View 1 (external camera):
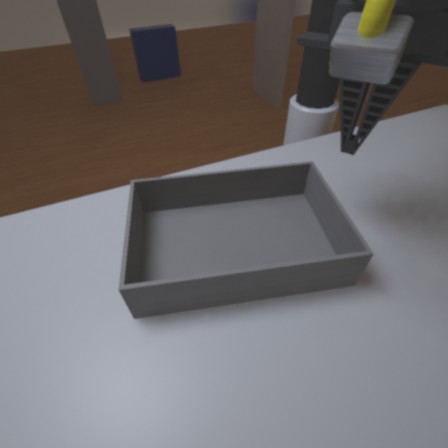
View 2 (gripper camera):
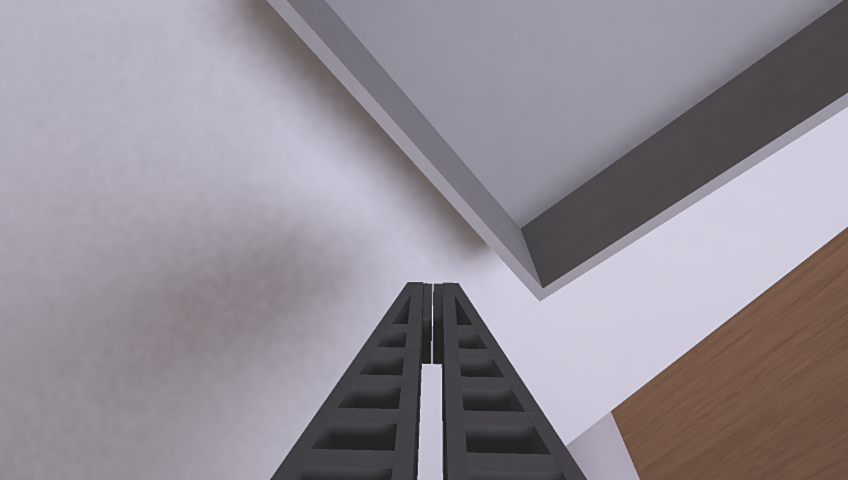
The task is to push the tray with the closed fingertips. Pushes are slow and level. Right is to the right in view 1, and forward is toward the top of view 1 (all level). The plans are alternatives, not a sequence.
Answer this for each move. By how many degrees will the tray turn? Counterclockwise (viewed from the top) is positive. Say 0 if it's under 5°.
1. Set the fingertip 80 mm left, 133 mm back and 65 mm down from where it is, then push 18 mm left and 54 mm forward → 0
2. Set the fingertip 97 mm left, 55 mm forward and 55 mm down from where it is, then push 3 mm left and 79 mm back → -11
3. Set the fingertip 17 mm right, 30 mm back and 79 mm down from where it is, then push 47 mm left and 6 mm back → 0
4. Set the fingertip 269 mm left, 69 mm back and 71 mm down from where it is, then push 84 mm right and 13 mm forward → 0
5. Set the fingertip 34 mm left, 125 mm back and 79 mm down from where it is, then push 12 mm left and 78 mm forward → 25
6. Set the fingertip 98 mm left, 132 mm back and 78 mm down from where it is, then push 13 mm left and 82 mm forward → 0
